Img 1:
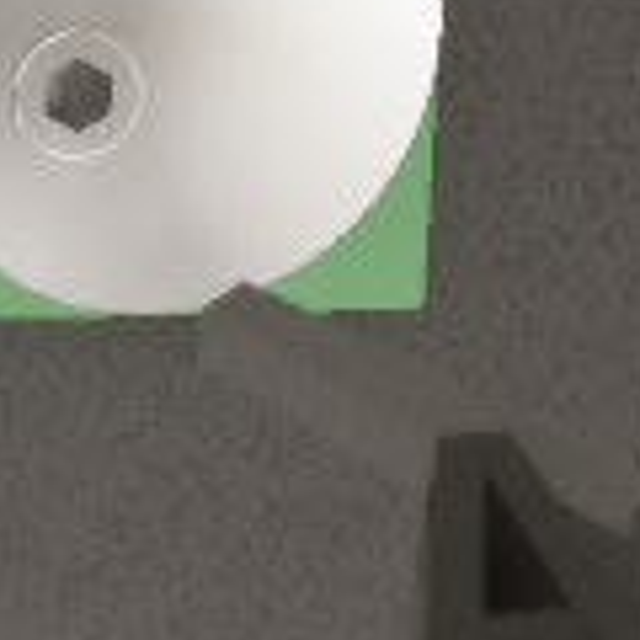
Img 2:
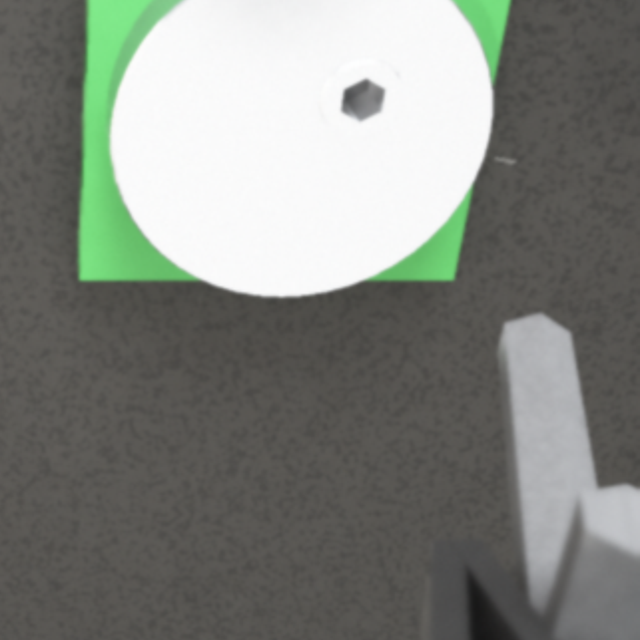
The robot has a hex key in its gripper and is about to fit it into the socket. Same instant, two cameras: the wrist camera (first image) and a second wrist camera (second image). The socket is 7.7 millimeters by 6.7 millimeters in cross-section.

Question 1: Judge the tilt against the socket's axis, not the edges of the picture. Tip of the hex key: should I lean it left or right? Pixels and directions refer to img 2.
Left.

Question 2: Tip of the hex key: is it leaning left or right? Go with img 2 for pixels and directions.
Right.

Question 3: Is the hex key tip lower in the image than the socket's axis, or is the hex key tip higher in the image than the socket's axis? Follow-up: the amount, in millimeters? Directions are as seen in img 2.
3.0 mm higher

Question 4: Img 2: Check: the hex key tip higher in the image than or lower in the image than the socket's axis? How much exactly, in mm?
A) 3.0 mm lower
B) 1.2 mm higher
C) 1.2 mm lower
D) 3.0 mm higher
D

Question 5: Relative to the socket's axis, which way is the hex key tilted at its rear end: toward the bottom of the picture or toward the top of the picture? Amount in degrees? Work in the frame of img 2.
1° down
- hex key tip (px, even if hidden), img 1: [237, 330]
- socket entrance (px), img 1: [78, 95]
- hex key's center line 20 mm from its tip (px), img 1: [398, 415]
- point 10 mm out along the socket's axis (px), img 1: [93, 114]
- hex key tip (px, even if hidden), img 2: [533, 340]
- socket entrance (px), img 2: [362, 100]
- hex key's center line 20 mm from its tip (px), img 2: [548, 459]
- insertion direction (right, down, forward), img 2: [0.00, -0.49, 0.87]
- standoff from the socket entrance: 71.7 mm
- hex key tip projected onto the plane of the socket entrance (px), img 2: [362, 82]
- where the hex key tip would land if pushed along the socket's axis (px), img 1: [82, 125]

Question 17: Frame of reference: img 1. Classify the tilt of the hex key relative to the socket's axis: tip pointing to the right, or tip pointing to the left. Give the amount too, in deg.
16° left

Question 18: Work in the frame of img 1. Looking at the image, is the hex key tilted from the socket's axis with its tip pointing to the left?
yes
